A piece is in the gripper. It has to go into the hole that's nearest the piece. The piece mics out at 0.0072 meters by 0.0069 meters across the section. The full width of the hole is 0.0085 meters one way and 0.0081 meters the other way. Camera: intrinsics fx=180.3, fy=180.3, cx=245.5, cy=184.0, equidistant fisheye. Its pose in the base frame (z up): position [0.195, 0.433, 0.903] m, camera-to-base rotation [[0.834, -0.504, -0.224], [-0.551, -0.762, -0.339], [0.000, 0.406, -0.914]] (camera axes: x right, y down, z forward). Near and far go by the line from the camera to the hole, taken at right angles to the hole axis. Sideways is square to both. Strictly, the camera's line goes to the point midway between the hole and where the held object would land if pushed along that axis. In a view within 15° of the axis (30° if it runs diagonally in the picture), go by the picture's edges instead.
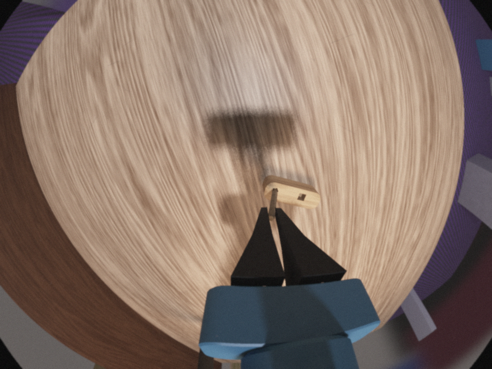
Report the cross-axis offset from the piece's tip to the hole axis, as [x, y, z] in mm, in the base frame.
[1.1, -1.1, 0.0]
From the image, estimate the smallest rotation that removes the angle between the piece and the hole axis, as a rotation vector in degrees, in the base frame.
[2, 13, 0]
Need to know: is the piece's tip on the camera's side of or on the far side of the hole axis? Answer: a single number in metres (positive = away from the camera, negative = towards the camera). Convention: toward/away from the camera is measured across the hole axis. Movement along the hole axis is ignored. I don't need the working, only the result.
-0.001
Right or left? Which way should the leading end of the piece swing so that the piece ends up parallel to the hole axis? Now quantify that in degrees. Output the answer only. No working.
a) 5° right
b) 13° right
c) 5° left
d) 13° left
d
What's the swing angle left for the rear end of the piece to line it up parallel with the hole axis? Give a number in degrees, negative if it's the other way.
-13
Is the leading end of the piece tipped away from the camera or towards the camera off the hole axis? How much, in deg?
1° towards
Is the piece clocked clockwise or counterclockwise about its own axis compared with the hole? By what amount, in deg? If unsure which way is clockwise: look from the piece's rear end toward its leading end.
Can't tell exactly from this view: probably between 2° counterclockwise and 48° counterclockwise. A closer look or another angle would help.
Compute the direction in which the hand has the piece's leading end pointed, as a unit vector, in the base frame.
[0.23, -0.04, -0.97]
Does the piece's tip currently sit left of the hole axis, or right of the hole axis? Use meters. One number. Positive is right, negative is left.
-0.001
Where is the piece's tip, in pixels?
[274, 192]
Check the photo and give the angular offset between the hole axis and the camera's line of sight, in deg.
27
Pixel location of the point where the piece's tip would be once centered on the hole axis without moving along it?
[275, 192]
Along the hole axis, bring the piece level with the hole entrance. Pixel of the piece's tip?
[273, 190]
